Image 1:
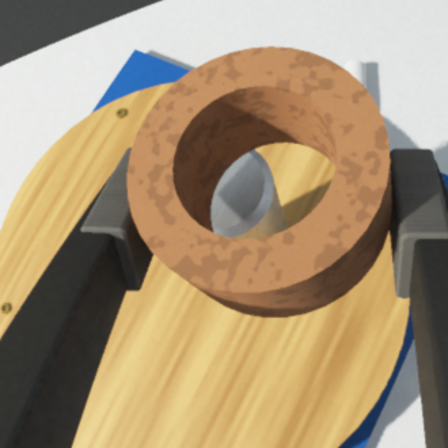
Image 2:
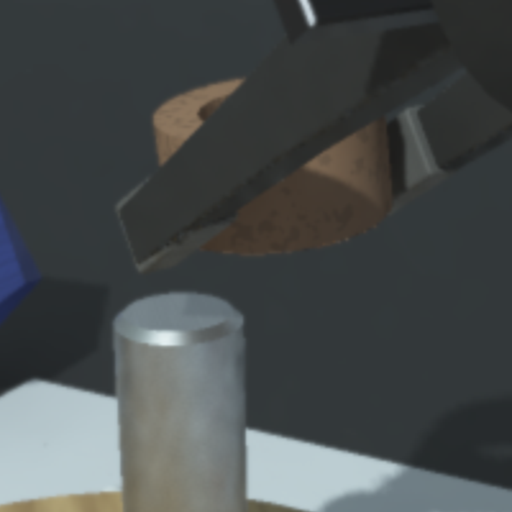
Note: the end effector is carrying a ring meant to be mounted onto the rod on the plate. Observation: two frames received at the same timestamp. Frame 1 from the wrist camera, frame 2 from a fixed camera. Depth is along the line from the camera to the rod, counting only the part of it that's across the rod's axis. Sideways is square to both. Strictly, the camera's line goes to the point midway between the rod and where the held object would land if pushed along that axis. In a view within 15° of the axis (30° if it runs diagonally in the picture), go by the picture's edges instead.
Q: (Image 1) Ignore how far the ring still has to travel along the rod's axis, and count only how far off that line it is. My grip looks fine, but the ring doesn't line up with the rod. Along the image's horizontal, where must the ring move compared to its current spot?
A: To the left of it.

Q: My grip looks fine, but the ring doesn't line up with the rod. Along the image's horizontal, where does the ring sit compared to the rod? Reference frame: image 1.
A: To the right of it.

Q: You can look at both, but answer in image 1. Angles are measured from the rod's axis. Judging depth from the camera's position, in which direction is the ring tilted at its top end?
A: Away from the camera's position

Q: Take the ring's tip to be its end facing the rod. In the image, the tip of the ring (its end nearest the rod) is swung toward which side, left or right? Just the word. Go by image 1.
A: right

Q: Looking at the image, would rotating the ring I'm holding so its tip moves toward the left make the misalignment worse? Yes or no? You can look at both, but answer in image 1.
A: No

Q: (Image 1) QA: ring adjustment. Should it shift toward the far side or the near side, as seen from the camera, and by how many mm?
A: Far side, 18.0 mm

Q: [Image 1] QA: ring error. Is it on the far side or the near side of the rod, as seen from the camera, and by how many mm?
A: Near side, 18.0 mm
